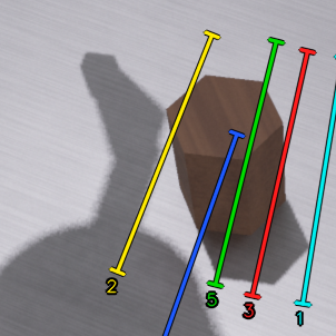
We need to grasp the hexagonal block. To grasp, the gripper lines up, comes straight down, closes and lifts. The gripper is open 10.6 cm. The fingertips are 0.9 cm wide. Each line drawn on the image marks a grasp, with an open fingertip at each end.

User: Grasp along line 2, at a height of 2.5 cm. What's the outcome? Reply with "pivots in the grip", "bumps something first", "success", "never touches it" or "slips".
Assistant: slips
